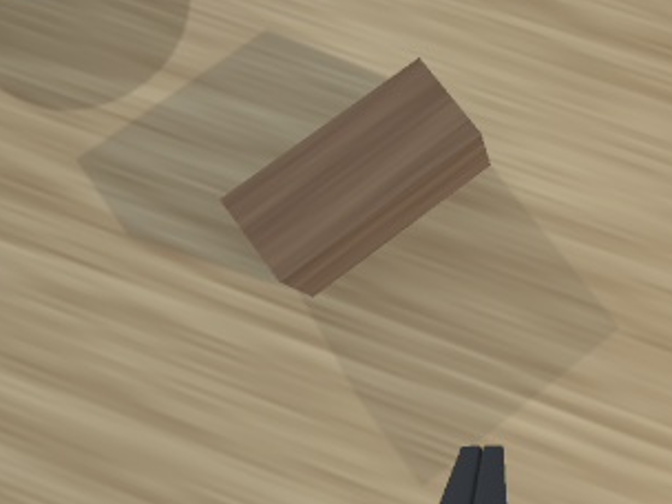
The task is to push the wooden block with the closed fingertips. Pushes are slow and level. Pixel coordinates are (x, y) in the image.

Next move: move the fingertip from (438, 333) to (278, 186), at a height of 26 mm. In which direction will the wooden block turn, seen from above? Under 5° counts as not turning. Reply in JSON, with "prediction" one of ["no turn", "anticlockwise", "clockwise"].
{"prediction": "clockwise"}
